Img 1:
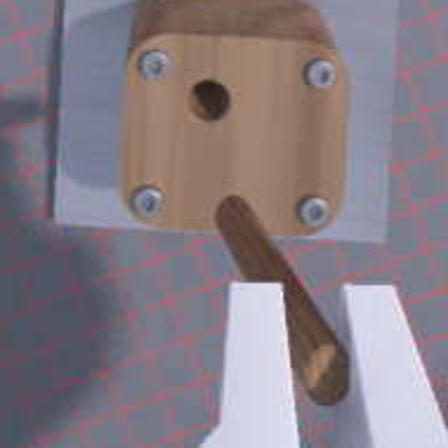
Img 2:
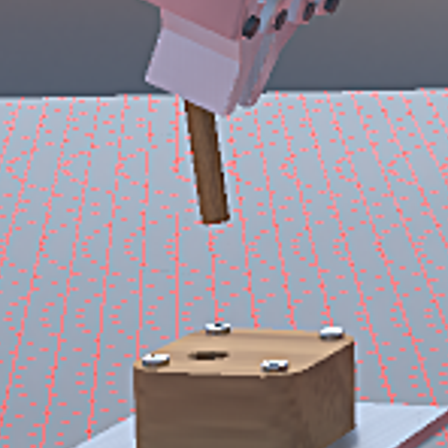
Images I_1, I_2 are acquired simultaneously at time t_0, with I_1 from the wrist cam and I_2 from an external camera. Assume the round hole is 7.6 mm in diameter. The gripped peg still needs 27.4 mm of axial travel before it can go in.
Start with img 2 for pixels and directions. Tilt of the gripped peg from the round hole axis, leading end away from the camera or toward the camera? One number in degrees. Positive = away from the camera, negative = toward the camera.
-15
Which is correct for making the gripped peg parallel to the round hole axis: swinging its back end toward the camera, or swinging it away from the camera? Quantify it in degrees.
Toward, 15°
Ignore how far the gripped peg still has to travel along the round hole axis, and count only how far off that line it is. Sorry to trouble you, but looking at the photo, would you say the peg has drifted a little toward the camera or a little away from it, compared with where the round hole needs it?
away
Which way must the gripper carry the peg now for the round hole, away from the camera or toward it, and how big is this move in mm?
Toward the camera, 2 mm.
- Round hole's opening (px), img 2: (208, 355)
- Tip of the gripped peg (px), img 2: (216, 223)
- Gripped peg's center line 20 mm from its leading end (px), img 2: (202, 127)
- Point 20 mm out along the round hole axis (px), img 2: (205, 260)
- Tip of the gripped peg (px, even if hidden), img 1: (232, 214)
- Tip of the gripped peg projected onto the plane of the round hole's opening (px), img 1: (220, 111)
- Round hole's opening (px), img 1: (208, 102)
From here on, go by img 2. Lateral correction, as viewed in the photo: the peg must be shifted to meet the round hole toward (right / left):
Left
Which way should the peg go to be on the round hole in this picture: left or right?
left
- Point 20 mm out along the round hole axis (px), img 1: (214, 172)
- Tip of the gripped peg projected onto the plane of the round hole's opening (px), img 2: (220, 353)
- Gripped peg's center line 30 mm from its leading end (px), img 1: (308, 340)
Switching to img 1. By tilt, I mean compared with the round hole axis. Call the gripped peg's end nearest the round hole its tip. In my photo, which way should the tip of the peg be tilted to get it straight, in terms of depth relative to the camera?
Toward the camera
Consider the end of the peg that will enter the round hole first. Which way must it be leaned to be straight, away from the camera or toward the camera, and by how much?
Toward the camera, 10°
